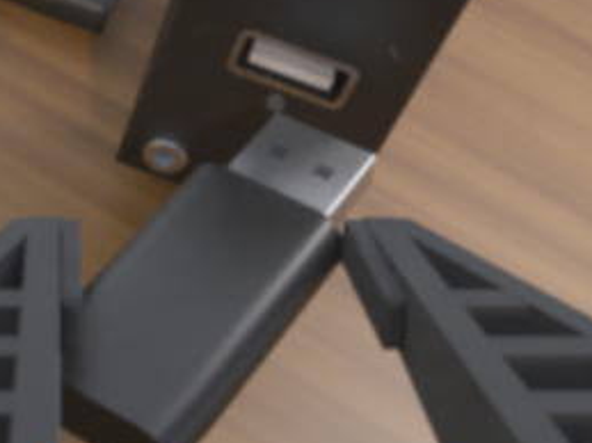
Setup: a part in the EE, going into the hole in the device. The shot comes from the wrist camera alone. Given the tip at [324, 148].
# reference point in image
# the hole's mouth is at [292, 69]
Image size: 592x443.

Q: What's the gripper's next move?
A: Swing the part's back end 21.0° to the right, pivoting on its tip. Roll it 14.5° clockwise, as seen from its back end. Shift the part 5 mm to the left and 2 mm toward the viewer. Then push it straight in.
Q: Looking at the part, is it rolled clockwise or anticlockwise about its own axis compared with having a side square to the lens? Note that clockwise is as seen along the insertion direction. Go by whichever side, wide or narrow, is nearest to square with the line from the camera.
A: Anticlockwise
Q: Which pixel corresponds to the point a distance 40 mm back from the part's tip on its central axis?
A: [116, 389]
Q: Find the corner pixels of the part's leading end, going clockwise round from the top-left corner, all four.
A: [277, 111], [377, 155], [371, 185], [273, 141]
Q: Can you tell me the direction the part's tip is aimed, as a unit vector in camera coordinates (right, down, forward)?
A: [0.59, -0.52, 0.62]
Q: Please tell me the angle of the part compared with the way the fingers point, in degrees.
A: 42.3°
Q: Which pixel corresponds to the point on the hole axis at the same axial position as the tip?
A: [280, 123]
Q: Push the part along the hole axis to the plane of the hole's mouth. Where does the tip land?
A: [334, 93]
